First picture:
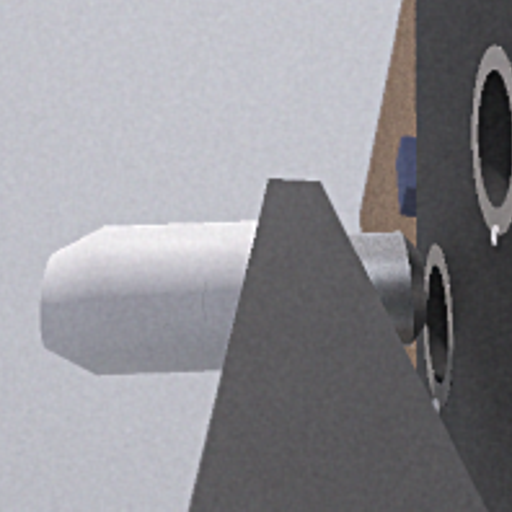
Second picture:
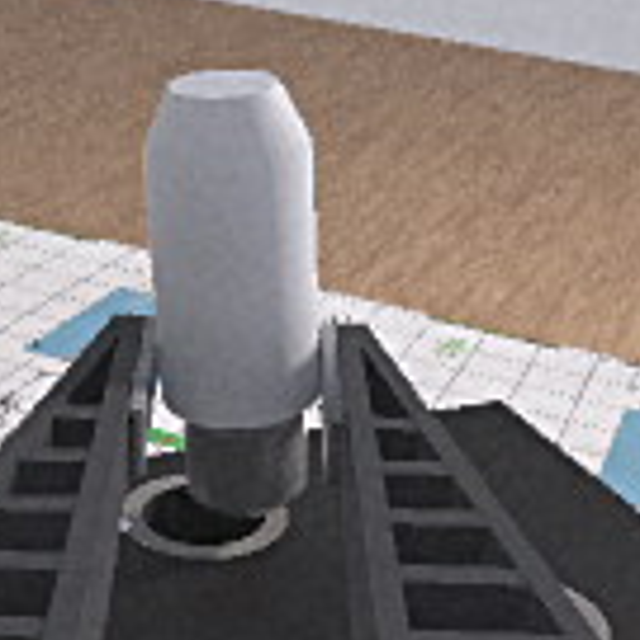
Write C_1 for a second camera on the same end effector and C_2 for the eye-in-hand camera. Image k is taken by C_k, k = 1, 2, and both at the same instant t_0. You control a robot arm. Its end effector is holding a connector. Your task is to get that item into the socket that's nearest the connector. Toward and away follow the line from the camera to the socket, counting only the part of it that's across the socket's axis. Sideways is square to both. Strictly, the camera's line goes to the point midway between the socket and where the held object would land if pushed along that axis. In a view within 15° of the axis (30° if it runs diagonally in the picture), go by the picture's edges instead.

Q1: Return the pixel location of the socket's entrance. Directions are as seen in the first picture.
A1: [437, 322]
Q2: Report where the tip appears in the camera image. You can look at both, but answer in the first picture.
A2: [420, 286]
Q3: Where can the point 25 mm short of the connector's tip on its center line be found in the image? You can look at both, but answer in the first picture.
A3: [241, 293]
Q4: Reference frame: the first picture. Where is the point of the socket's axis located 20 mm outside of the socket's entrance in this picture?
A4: [295, 315]
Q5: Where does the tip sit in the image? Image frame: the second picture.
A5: [247, 496]
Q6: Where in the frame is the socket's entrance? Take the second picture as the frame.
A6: [203, 514]
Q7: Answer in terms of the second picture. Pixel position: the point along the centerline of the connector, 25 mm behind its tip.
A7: [236, 306]
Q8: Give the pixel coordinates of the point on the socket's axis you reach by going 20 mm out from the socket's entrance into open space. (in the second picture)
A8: [208, 364]
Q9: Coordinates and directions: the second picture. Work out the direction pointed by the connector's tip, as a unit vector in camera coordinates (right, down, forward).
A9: [0.05, 0.93, 0.37]
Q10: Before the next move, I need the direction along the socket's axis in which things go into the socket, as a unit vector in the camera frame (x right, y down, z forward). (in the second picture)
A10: [-0.04, 0.93, 0.36]
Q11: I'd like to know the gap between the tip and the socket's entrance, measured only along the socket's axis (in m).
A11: 0.0028
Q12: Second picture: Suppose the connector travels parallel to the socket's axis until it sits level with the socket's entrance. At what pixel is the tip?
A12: [246, 516]
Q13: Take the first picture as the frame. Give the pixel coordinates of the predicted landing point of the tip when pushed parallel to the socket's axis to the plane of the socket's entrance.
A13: [440, 287]
